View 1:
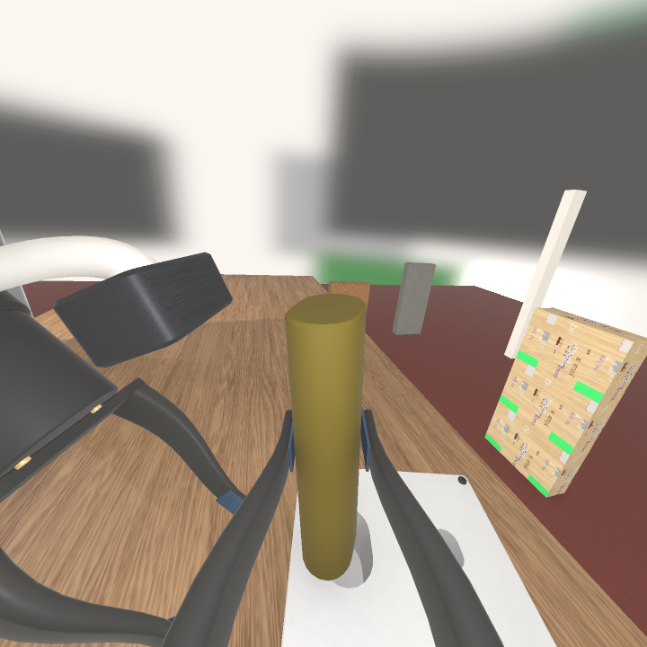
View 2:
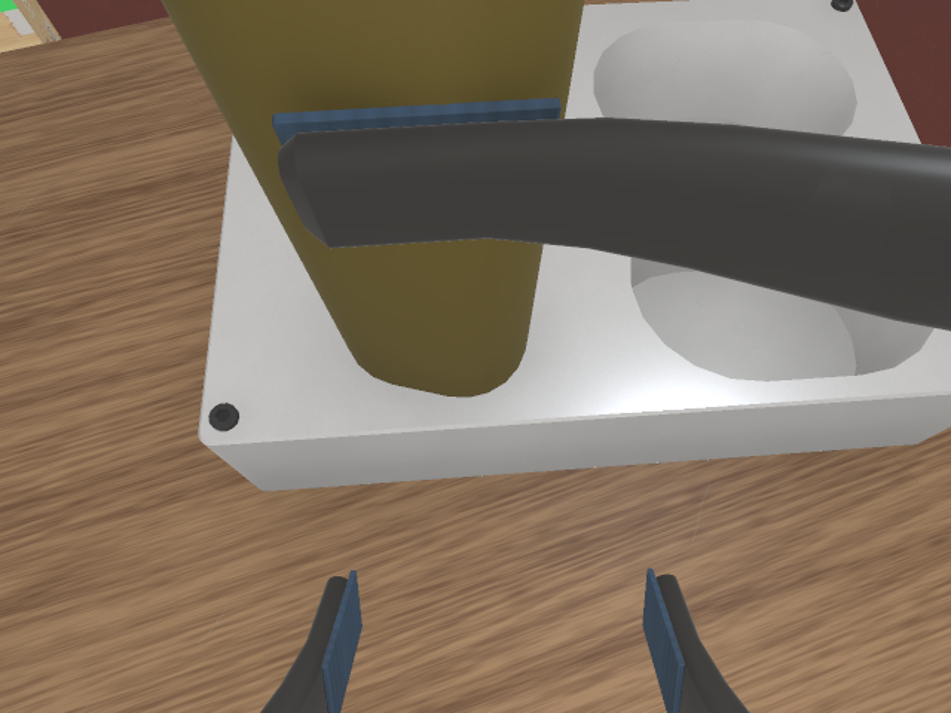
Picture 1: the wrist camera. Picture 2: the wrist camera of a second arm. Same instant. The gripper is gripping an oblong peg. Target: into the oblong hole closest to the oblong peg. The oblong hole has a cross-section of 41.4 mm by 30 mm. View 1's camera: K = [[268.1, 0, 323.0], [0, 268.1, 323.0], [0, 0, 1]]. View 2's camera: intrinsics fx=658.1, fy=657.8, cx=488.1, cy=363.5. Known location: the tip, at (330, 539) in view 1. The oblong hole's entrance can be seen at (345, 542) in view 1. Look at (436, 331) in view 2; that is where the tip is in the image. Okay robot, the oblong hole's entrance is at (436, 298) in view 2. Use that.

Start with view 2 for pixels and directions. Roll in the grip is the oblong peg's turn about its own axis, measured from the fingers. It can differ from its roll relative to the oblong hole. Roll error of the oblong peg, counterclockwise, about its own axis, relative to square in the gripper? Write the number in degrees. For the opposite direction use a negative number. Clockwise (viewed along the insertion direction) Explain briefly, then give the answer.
Across its tip, its midline runs from (354, 314) to (520, 349)
Square in the fingers, that would run from (350, 337) to (521, 325)
So it's rolled about 17° clockwise
Final answer: -17
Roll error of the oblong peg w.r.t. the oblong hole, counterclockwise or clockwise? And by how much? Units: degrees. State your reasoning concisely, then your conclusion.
Across its tip, its midline runs from (354, 314) to (520, 349)
Matched to the oblong hole, that would run from (350, 337) to (521, 325)
So it's rolled about 17° clockwise
Final answer: 17 deg clockwise
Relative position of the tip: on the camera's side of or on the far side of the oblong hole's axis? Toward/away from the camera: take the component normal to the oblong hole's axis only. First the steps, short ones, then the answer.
View 2: tip at (436, 331), oblong hole at (436, 298)
View 1: tip at (330, 539), oblong hole at (345, 542)
Let g be the gap along the axis, d the offset away from view 2's camera, and s the offset to the right in view 2
s ≈ -1.0 mm
In view 2 it looks -7.1 mm out along the axis: 0.51 g + 0.86 d + 0.01 s = -7.1
In view 1 it looks -8.9 mm across the axis (right is positive): 0.95 d + 0.31 s = -8.9
Solving: g = 1.3 mm, d = -9.0 mm
Final answer: Camera's side
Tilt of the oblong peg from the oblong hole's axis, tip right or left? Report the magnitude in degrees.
1 deg right
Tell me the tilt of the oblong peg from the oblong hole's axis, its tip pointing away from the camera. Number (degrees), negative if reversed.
5
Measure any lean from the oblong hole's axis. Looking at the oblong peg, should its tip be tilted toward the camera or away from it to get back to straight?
toward
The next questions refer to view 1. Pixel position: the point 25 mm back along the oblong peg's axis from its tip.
(329, 510)
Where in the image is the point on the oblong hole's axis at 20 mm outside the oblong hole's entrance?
(349, 519)
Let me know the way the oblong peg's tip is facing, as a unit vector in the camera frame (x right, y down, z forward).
[0.02, 0.93, 0.37]
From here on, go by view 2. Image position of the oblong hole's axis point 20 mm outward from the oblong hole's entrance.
(430, 246)
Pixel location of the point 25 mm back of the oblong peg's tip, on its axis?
(427, 278)
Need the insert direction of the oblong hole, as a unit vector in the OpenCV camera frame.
[-0.01, 0.42, 0.91]
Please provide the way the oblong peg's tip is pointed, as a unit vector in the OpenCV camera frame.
[-0.01, 0.34, 0.94]
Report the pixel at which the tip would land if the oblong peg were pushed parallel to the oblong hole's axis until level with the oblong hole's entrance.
(436, 334)
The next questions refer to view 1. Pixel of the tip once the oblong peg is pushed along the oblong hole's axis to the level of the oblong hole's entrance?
(329, 540)
